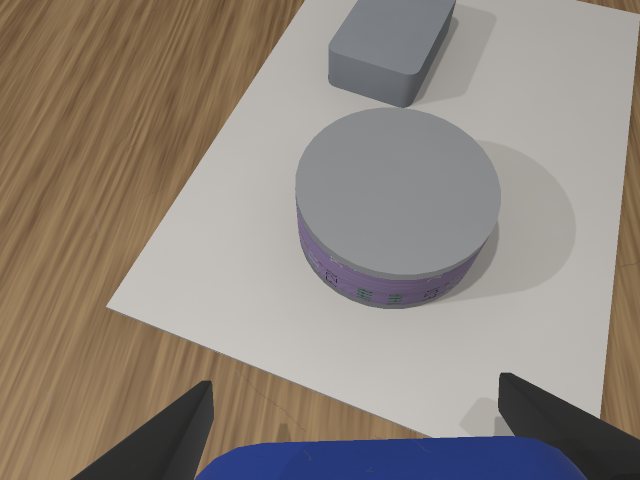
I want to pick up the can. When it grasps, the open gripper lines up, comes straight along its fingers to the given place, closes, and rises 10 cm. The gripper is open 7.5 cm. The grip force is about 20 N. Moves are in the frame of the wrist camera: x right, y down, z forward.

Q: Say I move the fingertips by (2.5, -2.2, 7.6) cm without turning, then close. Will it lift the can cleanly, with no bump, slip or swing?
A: No

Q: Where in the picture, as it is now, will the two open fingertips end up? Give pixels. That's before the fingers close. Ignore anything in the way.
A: (312, 287) and (490, 283)
